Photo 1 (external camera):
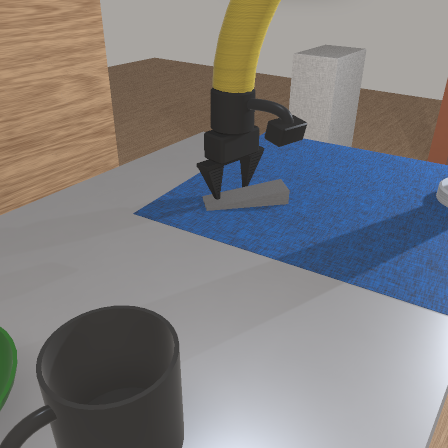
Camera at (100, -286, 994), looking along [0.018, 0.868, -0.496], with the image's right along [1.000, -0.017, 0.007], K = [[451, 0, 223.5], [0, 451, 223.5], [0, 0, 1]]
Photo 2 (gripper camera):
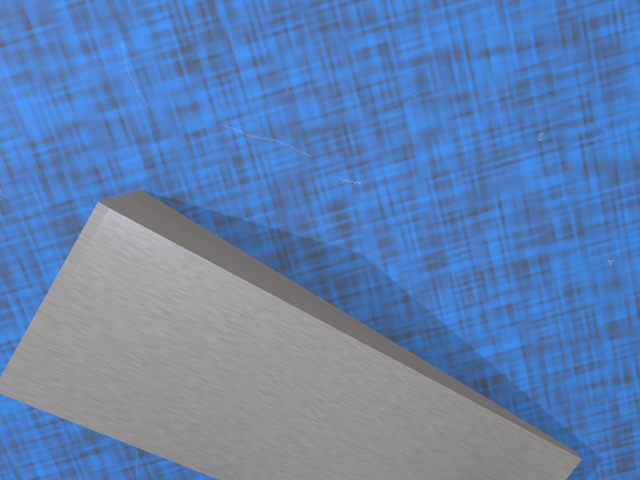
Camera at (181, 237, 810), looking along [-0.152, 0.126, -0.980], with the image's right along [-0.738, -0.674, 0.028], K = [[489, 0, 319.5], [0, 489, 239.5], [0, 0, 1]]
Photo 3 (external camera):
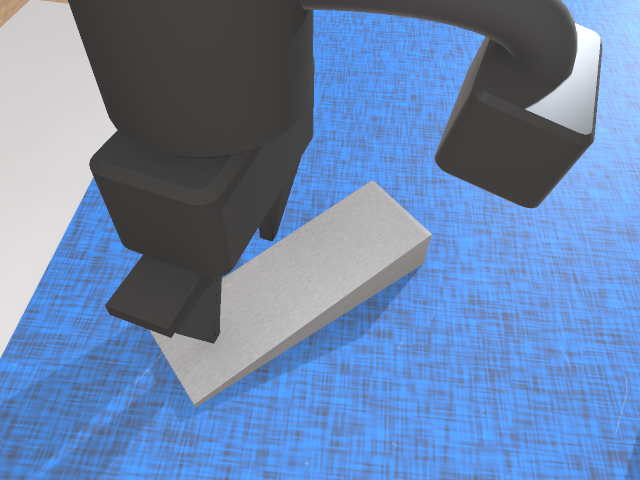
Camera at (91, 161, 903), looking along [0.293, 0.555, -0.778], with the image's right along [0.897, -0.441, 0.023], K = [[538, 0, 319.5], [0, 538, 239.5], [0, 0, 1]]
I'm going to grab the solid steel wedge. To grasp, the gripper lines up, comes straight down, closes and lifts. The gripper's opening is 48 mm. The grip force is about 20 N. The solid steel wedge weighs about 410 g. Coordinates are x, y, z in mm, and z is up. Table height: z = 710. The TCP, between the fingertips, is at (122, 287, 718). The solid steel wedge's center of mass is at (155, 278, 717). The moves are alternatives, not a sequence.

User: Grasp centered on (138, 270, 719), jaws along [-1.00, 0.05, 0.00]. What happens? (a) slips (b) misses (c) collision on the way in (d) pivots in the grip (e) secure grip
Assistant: c

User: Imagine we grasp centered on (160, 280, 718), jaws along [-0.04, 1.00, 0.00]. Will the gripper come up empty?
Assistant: No.

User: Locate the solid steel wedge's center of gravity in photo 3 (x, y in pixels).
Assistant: (321, 270)
